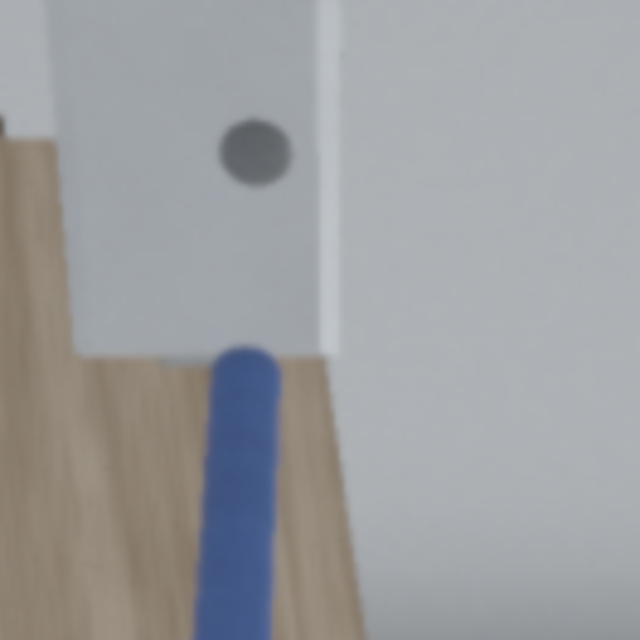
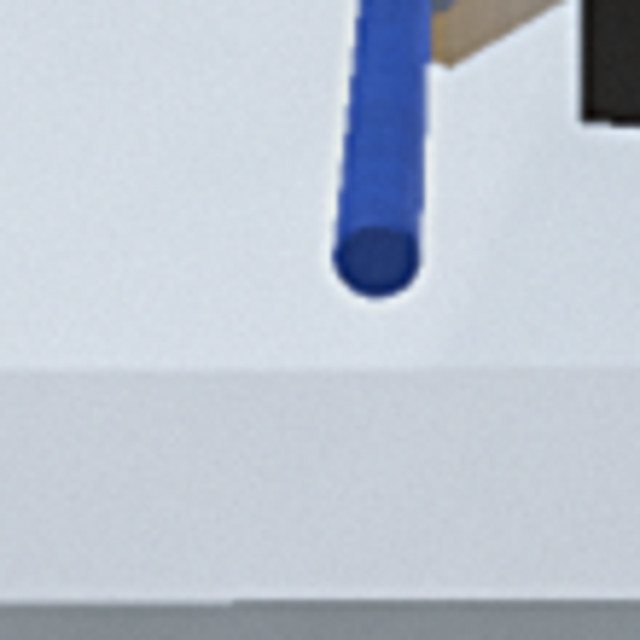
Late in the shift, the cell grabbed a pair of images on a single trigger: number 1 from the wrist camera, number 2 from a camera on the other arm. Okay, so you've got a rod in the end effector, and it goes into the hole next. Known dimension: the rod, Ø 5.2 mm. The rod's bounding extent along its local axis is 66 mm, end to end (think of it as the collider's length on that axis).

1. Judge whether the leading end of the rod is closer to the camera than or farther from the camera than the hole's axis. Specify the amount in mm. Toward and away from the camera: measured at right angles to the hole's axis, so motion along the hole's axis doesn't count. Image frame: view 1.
Farther, 2 mm

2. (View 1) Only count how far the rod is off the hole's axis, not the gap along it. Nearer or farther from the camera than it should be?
farther
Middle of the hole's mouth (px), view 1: (255, 153)
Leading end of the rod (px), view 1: (245, 372)
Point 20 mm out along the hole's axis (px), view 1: (248, 294)
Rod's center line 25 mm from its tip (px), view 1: (234, 591)
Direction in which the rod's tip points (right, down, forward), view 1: [0.01, -0.75, 0.66]
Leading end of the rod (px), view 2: (376, 260)
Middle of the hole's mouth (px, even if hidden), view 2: (396, 475)
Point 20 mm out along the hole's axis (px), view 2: (406, 311)
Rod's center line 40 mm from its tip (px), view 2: (392, 30)
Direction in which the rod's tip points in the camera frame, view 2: [0.01, 0.54, -0.84]
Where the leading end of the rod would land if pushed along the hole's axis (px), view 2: (358, 476)
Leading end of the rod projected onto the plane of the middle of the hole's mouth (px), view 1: (255, 175)

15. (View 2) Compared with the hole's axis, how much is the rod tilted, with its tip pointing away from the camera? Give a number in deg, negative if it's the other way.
0
